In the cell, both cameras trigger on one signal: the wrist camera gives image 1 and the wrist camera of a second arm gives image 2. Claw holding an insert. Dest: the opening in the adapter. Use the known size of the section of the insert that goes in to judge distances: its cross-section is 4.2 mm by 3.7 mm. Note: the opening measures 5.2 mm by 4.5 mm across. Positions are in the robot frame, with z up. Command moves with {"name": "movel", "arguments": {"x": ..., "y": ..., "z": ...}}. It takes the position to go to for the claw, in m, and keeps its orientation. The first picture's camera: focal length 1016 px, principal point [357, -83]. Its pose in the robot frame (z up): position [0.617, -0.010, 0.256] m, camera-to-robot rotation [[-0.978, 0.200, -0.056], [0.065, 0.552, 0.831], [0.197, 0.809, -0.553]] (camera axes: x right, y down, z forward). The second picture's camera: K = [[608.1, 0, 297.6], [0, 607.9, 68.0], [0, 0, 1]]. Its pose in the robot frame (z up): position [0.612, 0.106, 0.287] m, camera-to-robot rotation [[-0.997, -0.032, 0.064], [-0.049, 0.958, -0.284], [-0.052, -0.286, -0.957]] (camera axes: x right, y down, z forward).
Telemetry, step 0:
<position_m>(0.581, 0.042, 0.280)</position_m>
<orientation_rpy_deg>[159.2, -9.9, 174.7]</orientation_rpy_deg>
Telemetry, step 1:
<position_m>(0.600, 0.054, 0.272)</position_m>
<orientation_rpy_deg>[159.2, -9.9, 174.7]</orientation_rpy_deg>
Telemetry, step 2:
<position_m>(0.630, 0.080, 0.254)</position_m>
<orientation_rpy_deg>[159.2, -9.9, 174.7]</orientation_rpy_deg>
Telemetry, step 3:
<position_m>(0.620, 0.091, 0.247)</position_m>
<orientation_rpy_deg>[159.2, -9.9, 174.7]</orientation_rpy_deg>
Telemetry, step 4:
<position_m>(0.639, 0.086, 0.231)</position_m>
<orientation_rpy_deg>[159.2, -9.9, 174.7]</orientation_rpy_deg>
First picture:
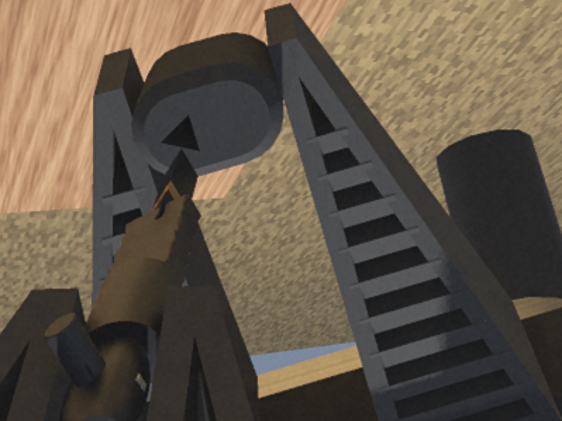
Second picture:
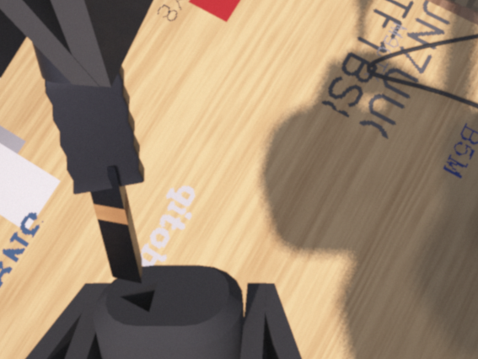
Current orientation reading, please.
[159.2, -9.9, 174.7]
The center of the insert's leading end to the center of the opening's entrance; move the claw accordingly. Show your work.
Now at (0.639, 0.086, 0.231)
Move by (0.000, 0.003, -0.005)
x: 0.639 + 0.000 = 0.639
y: 0.086 + 0.003 = 0.089
z: 0.231 - 0.005 = 0.226
Answer: {"name": "movel", "arguments": {"x": 0.639, "y": 0.089, "z": 0.226}}
